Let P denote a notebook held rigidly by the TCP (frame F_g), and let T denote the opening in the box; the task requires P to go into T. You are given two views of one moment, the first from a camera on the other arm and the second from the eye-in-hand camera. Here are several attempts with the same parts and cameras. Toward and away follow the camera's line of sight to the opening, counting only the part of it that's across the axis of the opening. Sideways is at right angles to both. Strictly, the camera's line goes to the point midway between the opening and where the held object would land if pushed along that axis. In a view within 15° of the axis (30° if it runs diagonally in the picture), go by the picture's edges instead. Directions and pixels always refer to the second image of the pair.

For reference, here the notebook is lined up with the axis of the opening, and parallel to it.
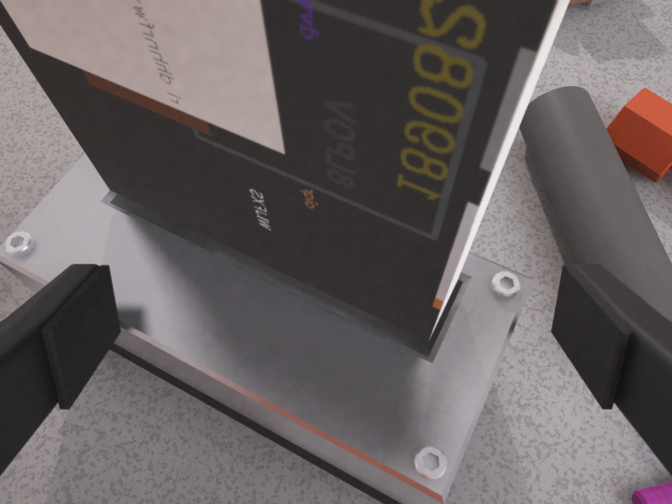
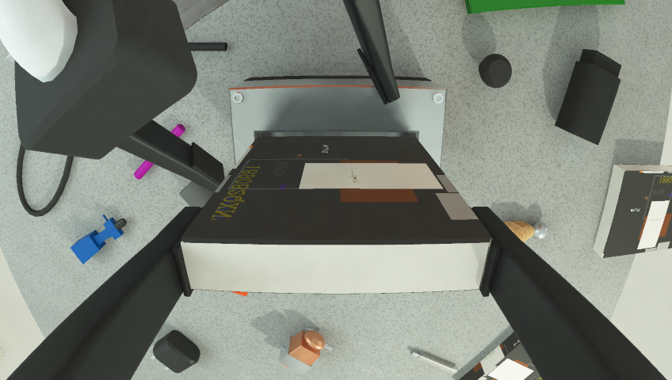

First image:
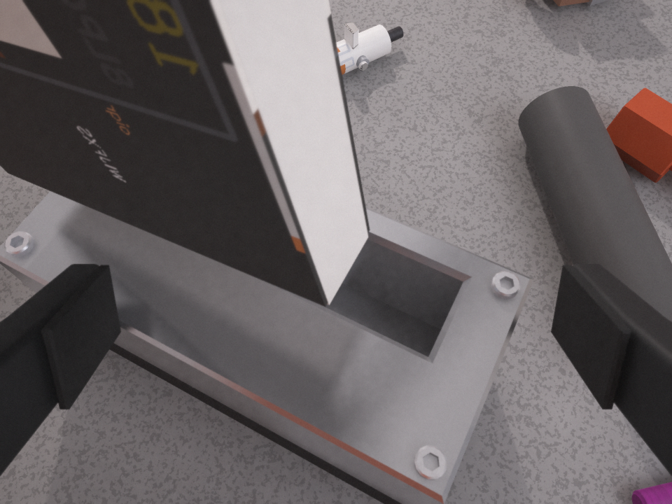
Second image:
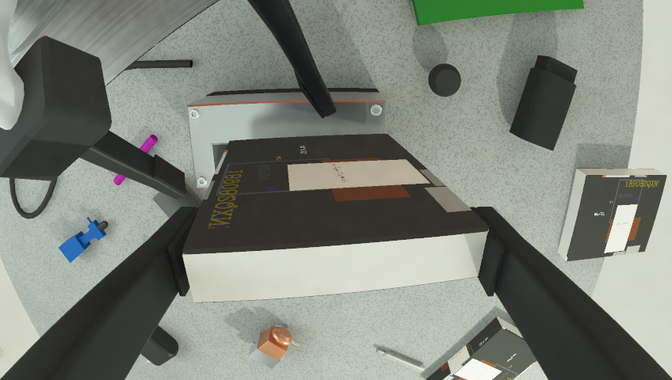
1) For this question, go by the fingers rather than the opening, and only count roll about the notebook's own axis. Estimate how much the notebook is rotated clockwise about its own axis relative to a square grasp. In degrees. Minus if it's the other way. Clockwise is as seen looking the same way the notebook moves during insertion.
0
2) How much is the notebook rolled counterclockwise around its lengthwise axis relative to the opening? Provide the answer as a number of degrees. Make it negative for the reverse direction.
0
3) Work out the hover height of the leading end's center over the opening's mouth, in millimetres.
18.3 mm

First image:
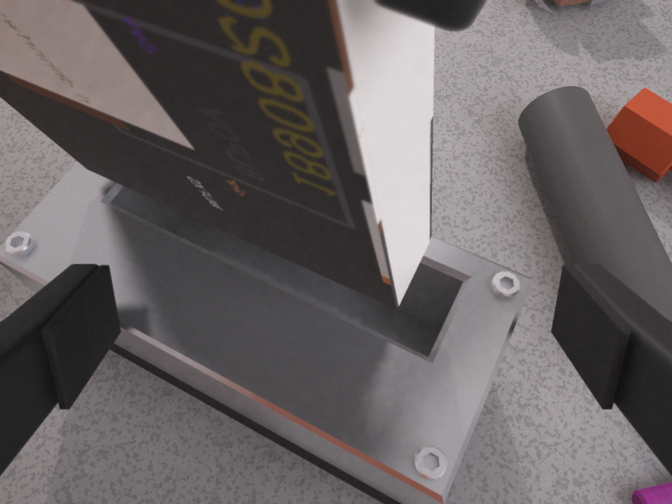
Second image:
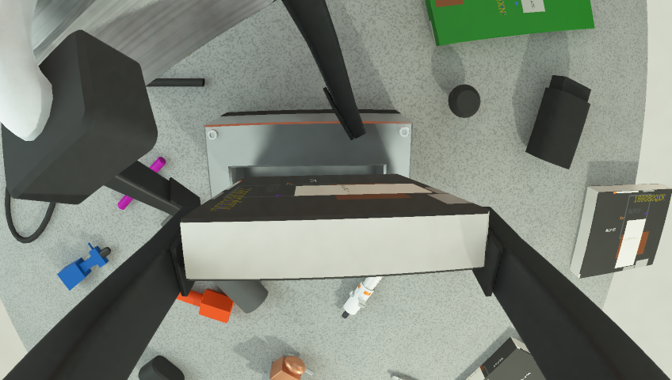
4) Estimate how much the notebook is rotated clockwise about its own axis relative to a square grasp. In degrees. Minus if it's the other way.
-1
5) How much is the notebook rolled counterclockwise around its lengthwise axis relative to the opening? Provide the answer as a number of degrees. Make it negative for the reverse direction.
0
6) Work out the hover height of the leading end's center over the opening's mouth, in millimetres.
7.2 mm

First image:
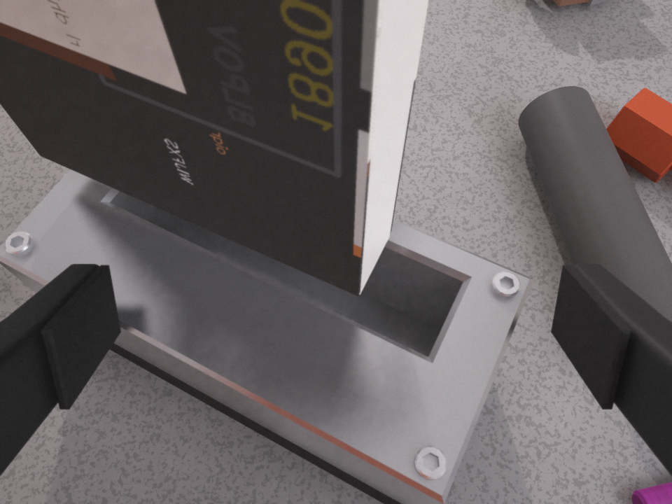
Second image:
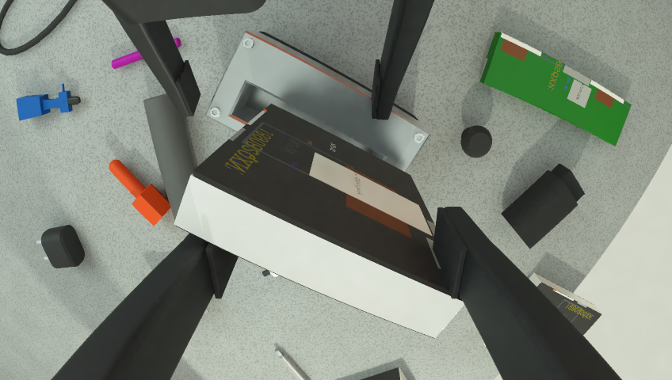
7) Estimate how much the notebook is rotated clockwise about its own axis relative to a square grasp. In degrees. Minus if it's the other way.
28
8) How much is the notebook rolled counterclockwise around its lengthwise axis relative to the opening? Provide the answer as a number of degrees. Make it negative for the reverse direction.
2
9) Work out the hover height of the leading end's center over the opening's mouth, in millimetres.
8.0 mm

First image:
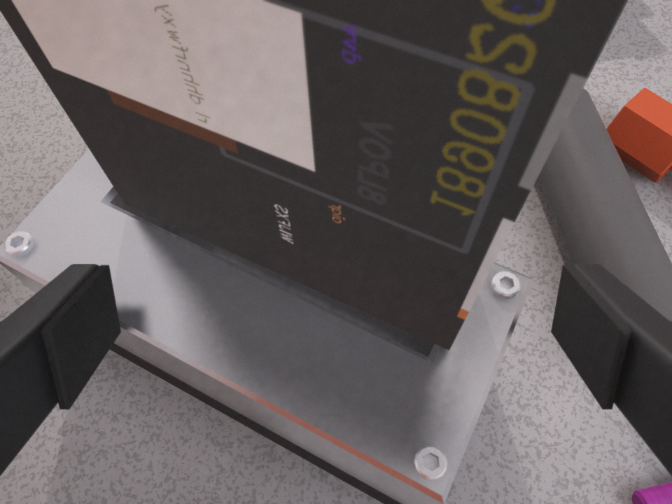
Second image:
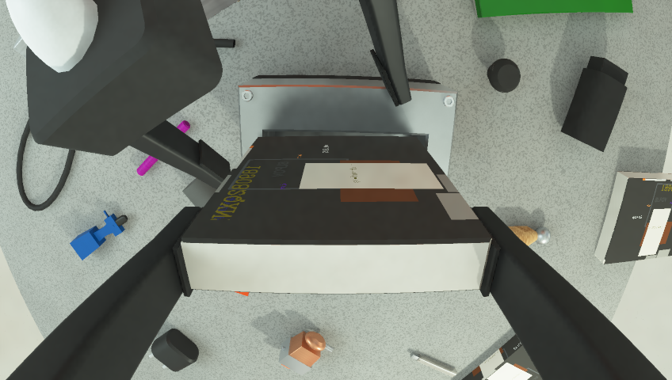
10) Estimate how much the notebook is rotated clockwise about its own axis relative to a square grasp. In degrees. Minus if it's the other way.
0
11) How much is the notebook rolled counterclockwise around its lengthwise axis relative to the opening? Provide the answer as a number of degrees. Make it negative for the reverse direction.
1
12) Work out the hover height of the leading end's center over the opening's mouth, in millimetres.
0.6 mm
